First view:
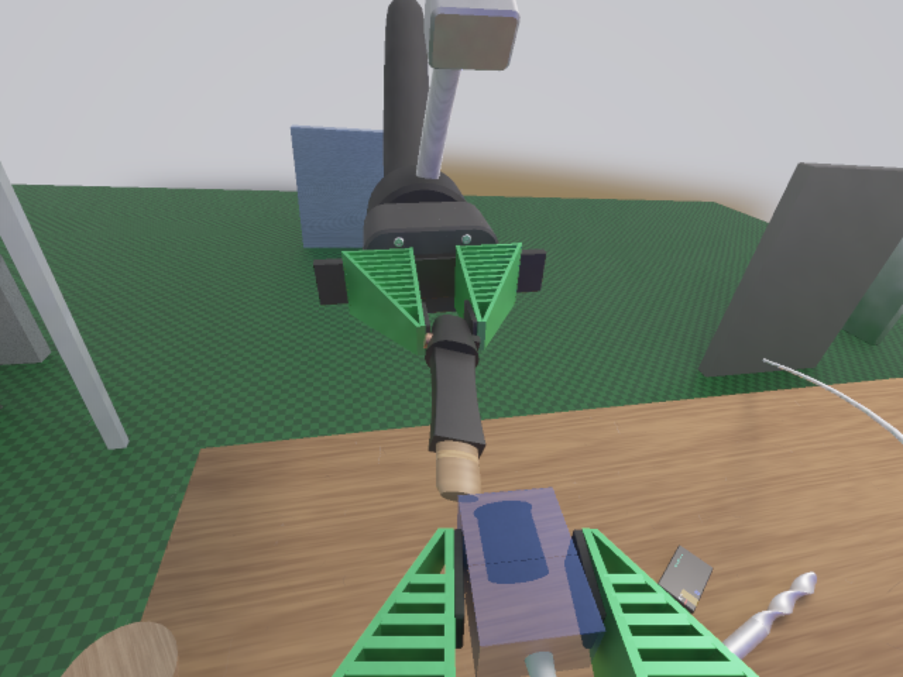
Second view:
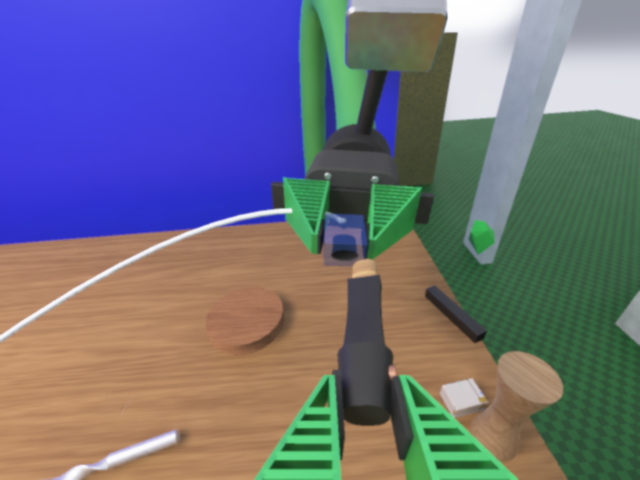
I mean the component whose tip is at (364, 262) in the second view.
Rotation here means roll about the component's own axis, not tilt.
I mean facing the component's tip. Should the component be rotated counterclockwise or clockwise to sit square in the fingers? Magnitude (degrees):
Counterclockwise, 16 degrees

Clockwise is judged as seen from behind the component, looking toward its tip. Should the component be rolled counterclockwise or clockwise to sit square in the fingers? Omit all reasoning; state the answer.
Clockwise

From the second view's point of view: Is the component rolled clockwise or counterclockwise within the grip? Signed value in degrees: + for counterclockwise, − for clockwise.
16

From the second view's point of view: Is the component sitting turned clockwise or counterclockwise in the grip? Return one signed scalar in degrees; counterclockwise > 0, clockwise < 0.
16

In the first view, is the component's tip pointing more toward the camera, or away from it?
Toward

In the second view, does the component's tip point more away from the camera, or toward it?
Away
